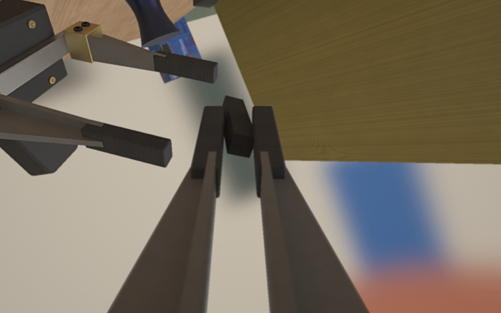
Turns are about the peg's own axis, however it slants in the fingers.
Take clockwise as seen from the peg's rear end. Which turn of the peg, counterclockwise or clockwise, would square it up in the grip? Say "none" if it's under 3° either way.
Counterclockwise
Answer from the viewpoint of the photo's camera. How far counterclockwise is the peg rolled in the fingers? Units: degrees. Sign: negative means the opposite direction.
-17
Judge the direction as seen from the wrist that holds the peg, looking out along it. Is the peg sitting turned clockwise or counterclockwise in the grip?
Clockwise
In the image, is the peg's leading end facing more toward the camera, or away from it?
Away
